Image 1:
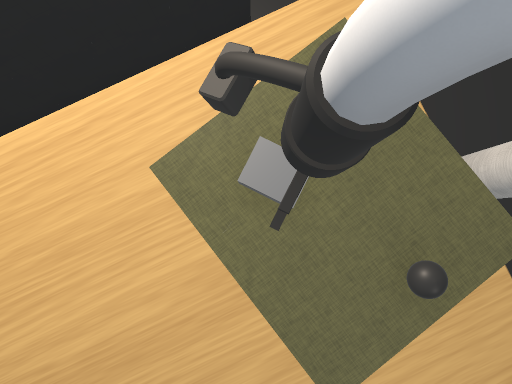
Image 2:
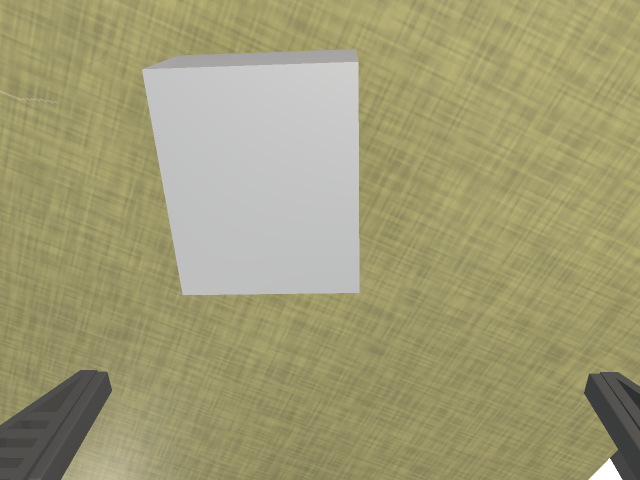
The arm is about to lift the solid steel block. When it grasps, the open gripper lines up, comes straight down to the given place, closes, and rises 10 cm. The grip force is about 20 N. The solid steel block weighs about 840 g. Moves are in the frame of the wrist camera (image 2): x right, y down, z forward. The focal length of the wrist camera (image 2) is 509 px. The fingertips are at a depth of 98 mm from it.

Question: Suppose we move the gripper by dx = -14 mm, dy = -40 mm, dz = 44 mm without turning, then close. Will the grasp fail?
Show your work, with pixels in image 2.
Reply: Open fingertips: (125, 194) and (449, 191)
Their height above the table: 27 mm
Way in: clear.
The fingers overlap it by 4 mm from their tips.
Width at the pads: 52 mm
Once gripped, the pads press on it head-on.
Weight: about 840 g
Center of mass: (268, 173), 2 mm horizontally from the middle of where it's gripped
The pads can hold that.
Answer: No.

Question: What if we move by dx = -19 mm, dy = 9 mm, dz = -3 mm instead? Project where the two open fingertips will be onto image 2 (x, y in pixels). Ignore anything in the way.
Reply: (5, 431) and (491, 436)

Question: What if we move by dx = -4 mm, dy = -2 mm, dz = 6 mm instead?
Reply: (105, 362) and (550, 364)

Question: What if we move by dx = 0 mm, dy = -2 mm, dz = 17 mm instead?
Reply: (141, 352) and (544, 353)

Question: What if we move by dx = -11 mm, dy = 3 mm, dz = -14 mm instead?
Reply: (10, 418) and (563, 423)
